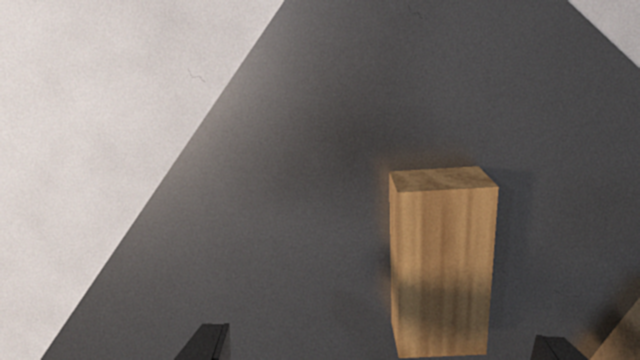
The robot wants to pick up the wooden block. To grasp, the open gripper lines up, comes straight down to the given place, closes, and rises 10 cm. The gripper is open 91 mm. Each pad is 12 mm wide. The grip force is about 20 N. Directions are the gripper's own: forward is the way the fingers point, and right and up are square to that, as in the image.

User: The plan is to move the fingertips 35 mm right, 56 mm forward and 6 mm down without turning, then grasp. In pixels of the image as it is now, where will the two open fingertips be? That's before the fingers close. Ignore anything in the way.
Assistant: (340, 264) and (555, 272)

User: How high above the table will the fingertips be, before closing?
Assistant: 5 mm

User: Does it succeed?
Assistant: Yes.

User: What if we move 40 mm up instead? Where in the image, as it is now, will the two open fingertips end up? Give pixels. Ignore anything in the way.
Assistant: (225, 218) and (560, 231)

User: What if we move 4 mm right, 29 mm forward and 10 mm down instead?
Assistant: (256, 310) and (503, 319)

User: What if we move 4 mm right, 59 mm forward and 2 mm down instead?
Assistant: (268, 250) and (482, 258)

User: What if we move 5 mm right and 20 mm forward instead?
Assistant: (257, 300) and (521, 309)
